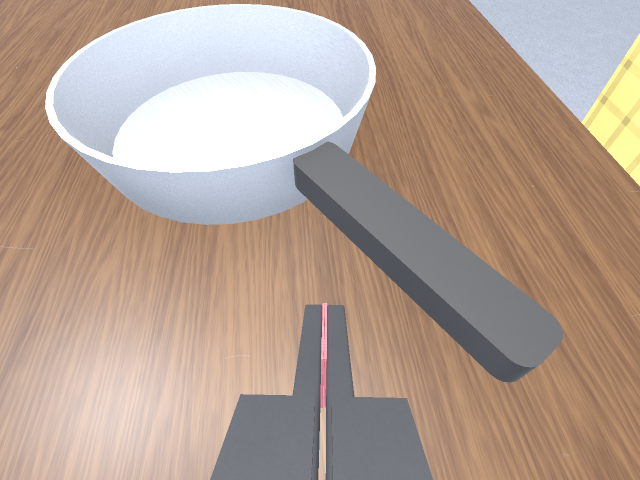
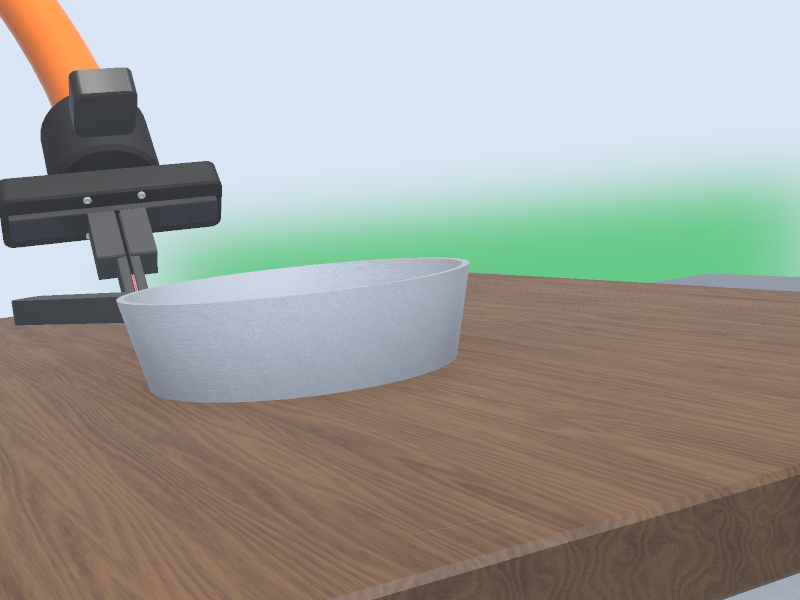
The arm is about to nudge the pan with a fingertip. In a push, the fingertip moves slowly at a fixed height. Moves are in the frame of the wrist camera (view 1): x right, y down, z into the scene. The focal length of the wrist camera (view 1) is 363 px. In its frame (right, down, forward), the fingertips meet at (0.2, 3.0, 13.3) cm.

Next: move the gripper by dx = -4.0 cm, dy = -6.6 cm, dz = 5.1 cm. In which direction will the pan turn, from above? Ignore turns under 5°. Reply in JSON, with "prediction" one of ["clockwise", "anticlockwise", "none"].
{"prediction": "none"}

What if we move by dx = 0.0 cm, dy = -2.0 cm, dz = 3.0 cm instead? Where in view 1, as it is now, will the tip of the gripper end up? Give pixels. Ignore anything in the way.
(323, 261)
